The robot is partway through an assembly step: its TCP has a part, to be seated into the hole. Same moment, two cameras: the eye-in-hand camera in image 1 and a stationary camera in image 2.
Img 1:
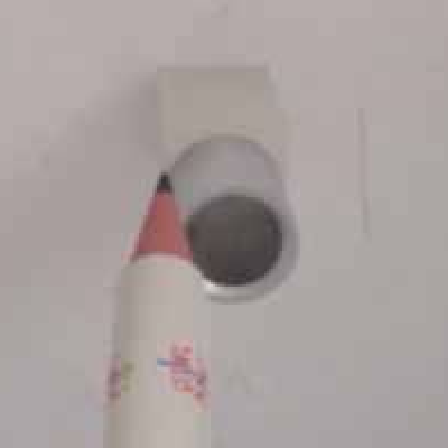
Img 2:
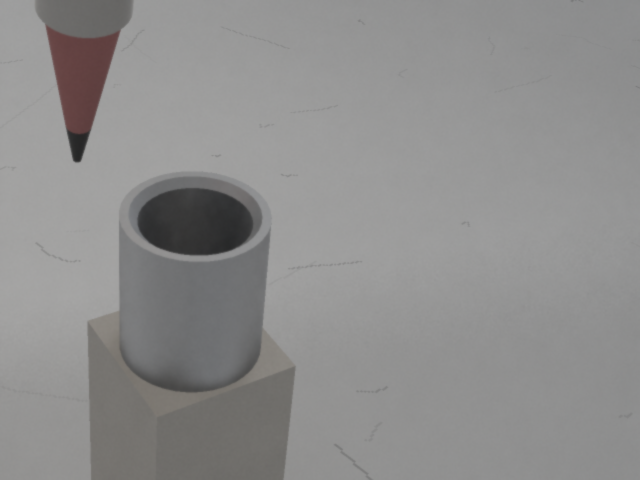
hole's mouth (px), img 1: x=234, y=246
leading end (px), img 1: x=164, y=175
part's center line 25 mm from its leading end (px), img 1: x=162, y=250
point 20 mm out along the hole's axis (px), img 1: x=241, y=291
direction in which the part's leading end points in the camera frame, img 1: [0.03, -0.56, 0.83]
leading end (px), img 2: x=77, y=159
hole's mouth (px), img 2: x=195, y=214
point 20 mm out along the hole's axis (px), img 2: x=199, y=123
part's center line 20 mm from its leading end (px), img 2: x=80, y=79
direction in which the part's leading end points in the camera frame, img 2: [-0.17, 0.66, 0.73]
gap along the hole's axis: 5 mm
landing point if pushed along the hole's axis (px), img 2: x=77, y=181
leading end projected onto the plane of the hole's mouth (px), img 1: x=164, y=166

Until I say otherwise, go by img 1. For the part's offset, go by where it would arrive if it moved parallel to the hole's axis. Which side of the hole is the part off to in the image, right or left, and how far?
Left, 13 mm

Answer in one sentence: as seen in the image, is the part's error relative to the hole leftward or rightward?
Its error is leftward.

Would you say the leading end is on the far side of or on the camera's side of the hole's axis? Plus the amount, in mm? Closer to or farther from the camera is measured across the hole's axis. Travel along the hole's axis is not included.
20 mm to the camera's side

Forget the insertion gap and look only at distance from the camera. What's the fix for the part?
Move it away from the camera.

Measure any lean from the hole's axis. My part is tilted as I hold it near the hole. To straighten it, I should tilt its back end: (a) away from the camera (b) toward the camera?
b

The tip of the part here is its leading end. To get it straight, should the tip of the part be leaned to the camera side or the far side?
Lean it 11° to the far side.

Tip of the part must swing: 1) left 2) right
1

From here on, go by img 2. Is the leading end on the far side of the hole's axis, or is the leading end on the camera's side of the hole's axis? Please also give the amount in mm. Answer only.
10 mm to the far side
